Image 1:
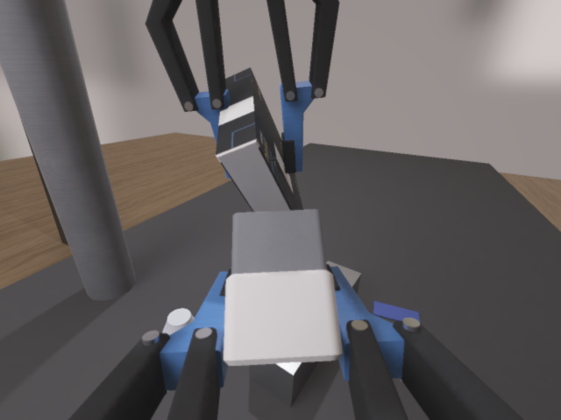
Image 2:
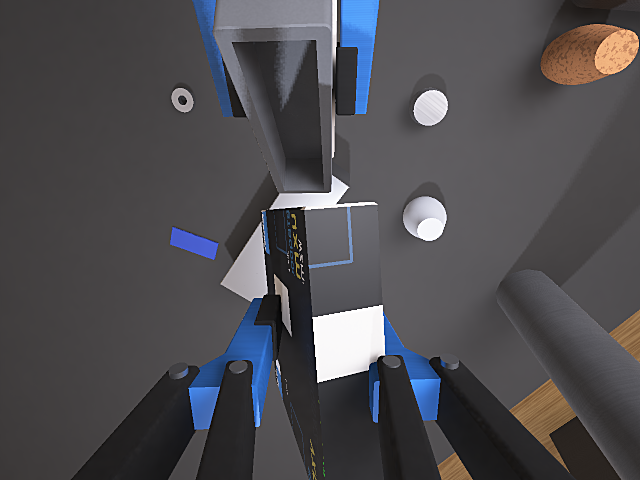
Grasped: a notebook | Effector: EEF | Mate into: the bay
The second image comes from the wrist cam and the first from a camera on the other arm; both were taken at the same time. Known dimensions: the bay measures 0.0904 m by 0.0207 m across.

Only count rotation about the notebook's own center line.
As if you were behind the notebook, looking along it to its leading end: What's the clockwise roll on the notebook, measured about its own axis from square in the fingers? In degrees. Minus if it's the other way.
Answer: 16

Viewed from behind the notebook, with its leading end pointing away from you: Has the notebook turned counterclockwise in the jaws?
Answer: no
